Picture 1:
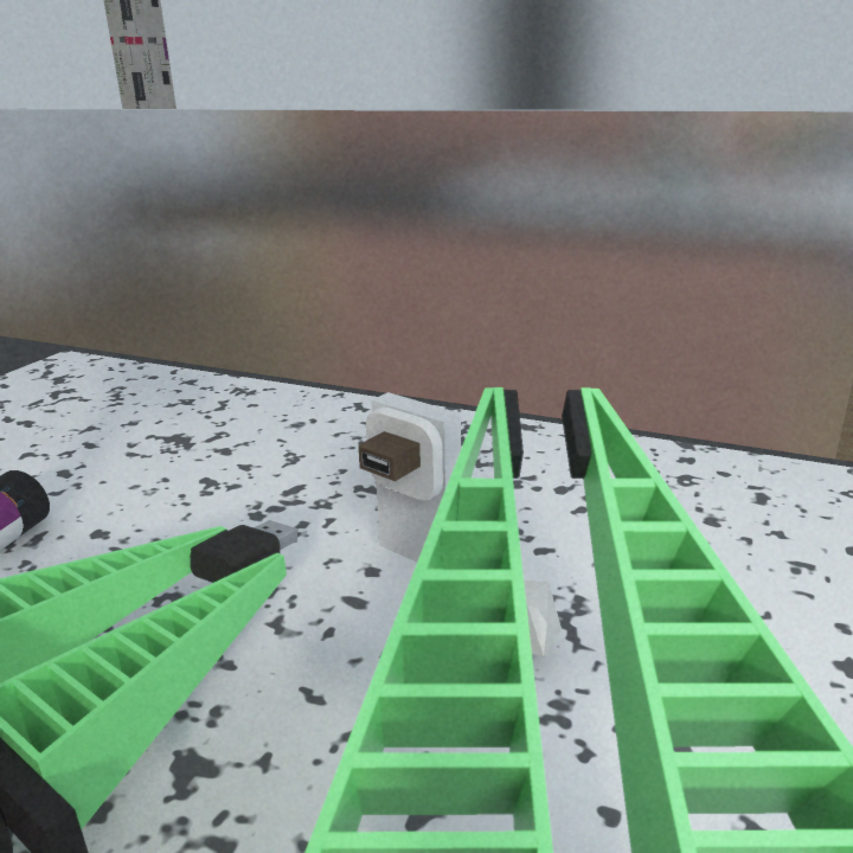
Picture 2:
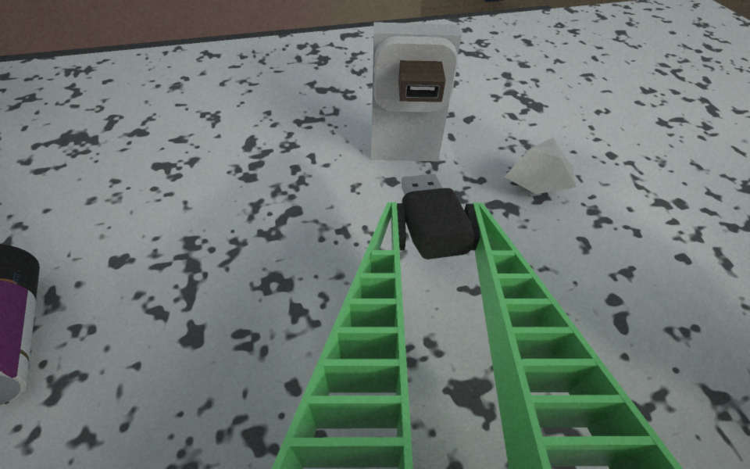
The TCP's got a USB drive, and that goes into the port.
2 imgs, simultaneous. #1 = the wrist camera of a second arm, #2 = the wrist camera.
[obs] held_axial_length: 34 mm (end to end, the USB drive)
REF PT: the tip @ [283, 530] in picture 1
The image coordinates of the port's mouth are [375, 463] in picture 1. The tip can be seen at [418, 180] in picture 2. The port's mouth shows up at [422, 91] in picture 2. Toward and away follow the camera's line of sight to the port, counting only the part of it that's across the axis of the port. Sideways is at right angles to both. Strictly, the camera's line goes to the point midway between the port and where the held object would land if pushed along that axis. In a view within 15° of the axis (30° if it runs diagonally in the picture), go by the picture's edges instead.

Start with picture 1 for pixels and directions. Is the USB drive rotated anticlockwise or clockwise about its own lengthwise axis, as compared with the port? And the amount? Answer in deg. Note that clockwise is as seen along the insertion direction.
Anticlockwise, 1°
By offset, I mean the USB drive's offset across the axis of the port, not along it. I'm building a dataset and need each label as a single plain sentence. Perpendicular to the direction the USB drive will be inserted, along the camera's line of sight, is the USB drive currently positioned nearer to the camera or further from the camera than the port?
It is positioned further from the camera.
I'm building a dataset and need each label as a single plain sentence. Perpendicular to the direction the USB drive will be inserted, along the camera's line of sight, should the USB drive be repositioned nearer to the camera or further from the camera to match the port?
It should be repositioned nearer to the camera.
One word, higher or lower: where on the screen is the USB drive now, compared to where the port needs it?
lower
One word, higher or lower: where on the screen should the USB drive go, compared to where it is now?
higher
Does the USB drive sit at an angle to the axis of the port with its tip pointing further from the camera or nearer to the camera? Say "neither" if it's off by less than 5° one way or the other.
Further
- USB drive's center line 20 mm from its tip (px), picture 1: [241, 551]
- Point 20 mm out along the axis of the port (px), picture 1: [336, 484]
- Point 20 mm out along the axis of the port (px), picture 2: [426, 122]
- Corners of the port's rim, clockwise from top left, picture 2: [407, 85], [439, 86], [437, 97], [406, 96]
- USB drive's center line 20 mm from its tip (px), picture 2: [434, 216]
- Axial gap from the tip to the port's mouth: 41.8 mm
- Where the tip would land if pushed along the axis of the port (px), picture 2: [411, 109]
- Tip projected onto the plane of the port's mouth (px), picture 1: [369, 481]
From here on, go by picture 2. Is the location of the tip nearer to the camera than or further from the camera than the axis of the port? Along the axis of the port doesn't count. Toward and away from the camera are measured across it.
Further
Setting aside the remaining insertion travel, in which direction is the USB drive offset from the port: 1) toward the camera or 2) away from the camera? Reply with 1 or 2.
2
